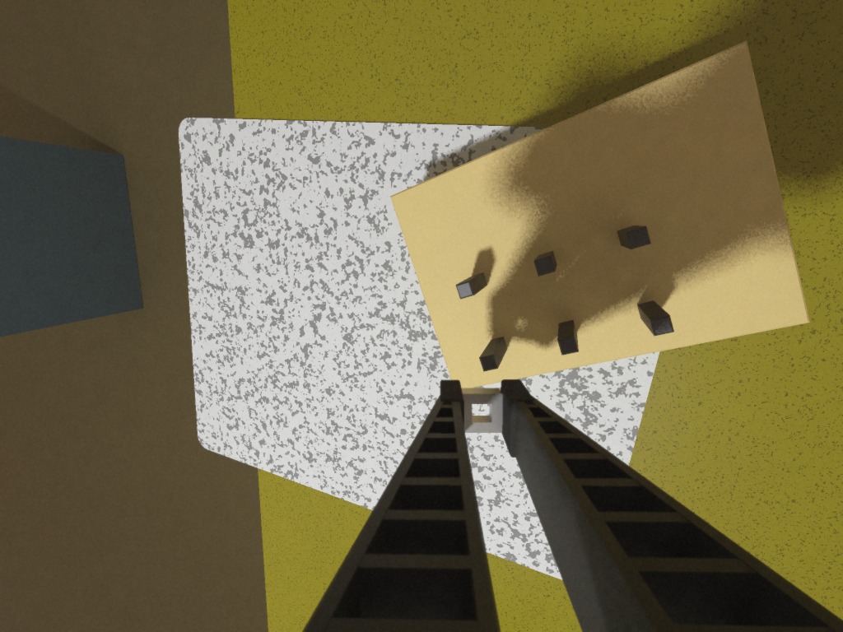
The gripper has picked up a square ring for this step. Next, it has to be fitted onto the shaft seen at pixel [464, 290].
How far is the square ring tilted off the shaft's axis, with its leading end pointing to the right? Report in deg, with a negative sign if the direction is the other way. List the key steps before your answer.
Leading end at [479, 406]
10 mm back along its center line: [482, 416]
If it were straight, that would be at [474, 418]
The difference has a component of 8.4 px to the right
At about 2.75 px/mm, that's 8.4 / 2.75 = 3.1 mm
Its back end leans asin(3.1 / 10) = 18° that way, so its leading end points to the left
Final answer: -18
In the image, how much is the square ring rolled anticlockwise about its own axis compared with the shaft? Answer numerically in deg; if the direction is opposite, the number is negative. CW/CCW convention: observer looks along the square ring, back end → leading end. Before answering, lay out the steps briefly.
Across its leading end, its midline runs from [460, 406] to [499, 406]
Matched to the shaft, that would run from [461, 412] to [498, 400]
So it's rolled about 18° clockwise
Final answer: -18
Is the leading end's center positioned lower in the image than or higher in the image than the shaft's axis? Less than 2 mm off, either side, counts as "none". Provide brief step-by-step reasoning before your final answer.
Leading end at [479, 406], shaft at [464, 290]
Gap along the axis ≈ 22.1 mm
Pushed straight on, it lands at [490, 385]
Its miss has a component of 92.0 px toward the bottom of the picture
Scale that way ≈ 2.21 px/mm
Offset = 92.0 / 2.21 = 41.6 mm
Final answer: Lower
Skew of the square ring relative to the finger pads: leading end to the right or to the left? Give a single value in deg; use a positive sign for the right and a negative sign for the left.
0
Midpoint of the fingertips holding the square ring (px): [480, 405]
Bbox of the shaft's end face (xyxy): [457, 282, 472, 297]
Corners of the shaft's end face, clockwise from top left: [457, 286], [468, 282], [472, 294], [460, 297]
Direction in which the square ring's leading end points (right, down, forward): [0.04, -0.14, 0.99]
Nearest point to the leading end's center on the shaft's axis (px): [450, 299]
